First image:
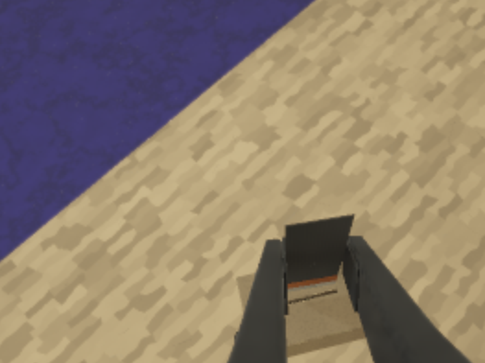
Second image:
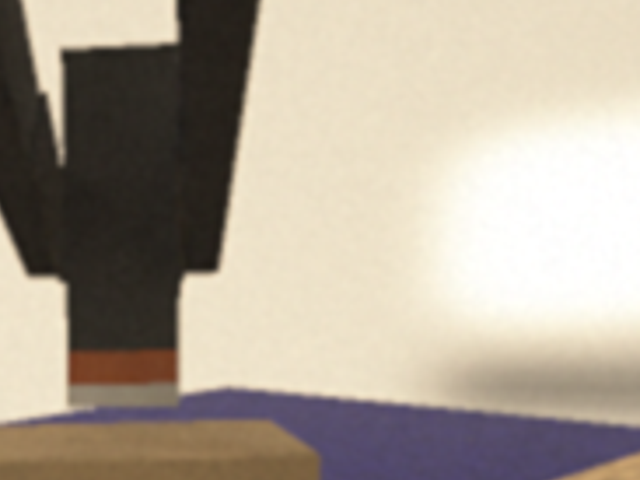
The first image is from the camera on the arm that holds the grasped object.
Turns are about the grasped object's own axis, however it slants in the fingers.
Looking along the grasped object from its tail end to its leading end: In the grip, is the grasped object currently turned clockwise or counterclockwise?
Counterclockwise

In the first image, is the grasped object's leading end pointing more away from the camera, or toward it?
Away

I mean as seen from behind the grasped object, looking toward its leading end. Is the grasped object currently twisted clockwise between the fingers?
No

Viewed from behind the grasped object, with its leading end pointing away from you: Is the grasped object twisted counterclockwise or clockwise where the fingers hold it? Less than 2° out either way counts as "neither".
Counterclockwise
